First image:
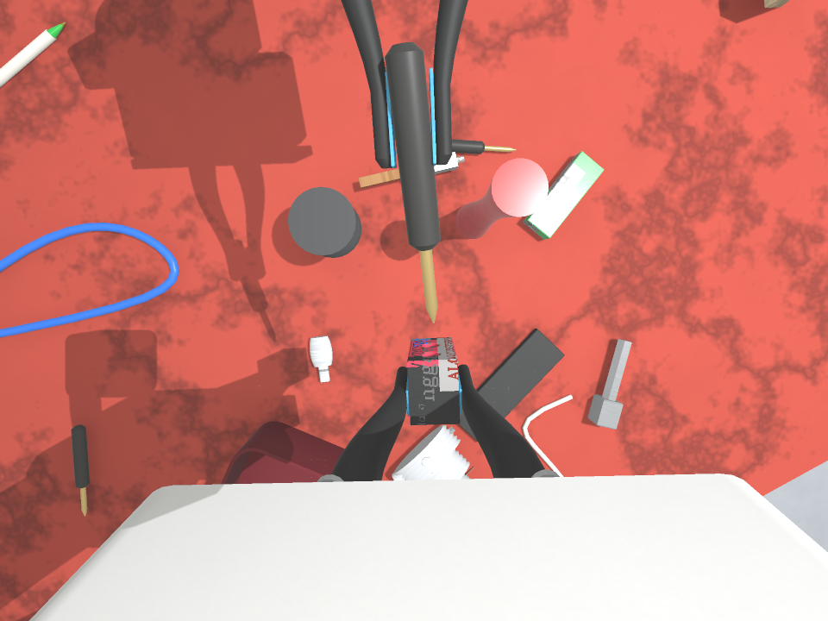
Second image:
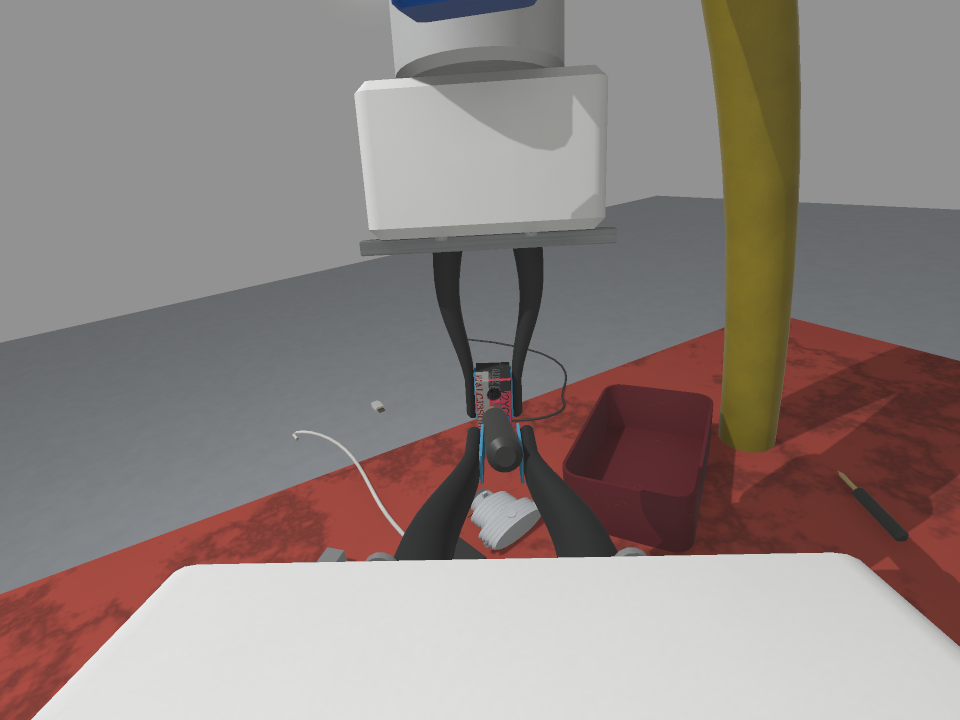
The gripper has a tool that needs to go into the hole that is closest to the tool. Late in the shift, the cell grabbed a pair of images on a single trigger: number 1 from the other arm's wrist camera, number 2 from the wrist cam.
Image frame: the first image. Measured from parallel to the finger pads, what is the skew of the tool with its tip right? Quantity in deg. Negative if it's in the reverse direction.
3
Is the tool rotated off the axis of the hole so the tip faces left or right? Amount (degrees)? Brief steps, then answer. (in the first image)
Tip at [433, 322]
50 mm back along its center line: [415, 154]
If it were straight, that would be at [426, 155]
The difference has a component of 10.8 px left
At about 3.63 px/mm, that's 10.8 / 3.63 = 3.0 mm
Its tail end leans asin(3.0 / 50) = 3° that way, so its tip points right
So: right, 3 degrees
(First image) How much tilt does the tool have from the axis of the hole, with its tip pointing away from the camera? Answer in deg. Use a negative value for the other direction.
17
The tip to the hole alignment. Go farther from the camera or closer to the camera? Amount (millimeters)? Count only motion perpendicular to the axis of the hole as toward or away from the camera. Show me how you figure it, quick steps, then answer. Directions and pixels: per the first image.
The first image: tip at [433, 322], hole at [431, 354]
The second image: tip at [491, 408], hole at [494, 395]
Let g be the gap along the axis, d the offset away from the first image's camera, and s the offset to the right in the first image
s ≈ 1.2 mm
In the first image it looks 9.7 mm out along the axis: 0.96 g + 0.27 d = 9.7
In the second image it looks 5.3 mm out along the axis: 0.43 g + 0.9 d + 0.03 s = 5.3
Solving: g = 9.8 mm, d = 1.2 mm
So: closer, 1.2 mm
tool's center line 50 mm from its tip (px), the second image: [499, 435]
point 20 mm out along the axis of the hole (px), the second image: [494, 417]
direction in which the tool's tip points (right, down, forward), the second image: [-0.01, -0.05, 1.00]
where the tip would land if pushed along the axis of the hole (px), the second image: [491, 398]
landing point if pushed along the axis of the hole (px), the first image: [434, 352]
